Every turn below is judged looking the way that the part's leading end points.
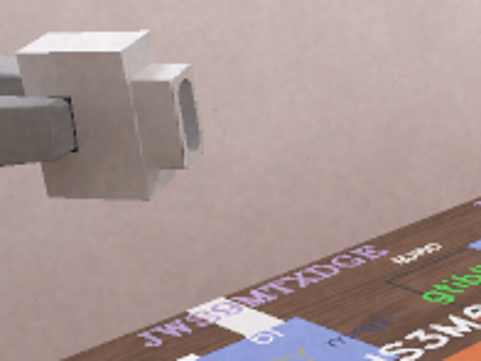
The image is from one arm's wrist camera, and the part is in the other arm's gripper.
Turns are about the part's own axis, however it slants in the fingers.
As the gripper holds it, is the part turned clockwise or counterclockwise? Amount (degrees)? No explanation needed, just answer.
7° clockwise

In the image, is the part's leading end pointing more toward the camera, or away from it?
toward
